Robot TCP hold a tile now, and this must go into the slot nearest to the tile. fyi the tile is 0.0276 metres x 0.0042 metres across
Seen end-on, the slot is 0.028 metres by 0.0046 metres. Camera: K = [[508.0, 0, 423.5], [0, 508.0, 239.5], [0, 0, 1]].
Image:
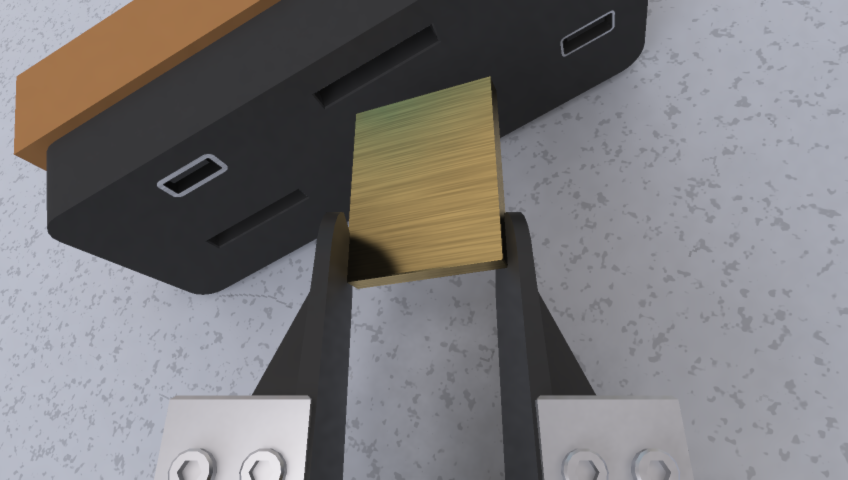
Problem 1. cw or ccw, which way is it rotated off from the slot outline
ccw
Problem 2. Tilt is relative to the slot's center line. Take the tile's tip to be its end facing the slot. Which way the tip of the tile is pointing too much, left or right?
It points too much to the right.
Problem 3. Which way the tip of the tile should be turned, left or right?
It should be turned to the left.
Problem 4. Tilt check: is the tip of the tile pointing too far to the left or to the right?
right
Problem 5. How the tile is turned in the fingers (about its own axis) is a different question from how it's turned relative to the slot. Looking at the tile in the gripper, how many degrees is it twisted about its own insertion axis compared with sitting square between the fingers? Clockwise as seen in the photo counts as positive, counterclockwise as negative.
-23°
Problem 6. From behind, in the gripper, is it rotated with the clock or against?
against
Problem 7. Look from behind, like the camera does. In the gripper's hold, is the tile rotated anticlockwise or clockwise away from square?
It's rotated anticlockwise by 23 degrees.
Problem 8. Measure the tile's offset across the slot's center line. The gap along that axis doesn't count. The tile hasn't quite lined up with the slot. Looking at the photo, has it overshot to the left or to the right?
It has overshot to the right.
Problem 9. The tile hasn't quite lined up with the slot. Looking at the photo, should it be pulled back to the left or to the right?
It should be pulled back to the left.
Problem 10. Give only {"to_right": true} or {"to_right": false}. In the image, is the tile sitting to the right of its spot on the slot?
{"to_right": true}
